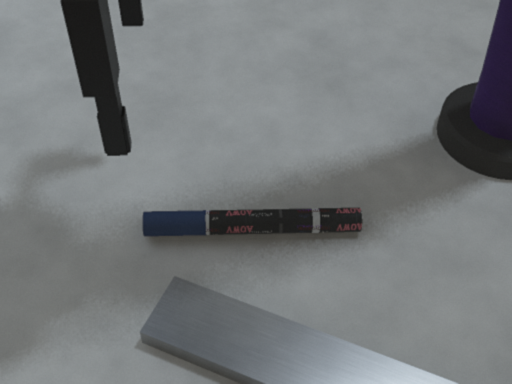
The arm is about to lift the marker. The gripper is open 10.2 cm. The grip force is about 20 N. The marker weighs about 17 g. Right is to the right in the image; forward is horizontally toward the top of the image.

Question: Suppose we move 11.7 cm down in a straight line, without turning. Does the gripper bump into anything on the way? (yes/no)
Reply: yes
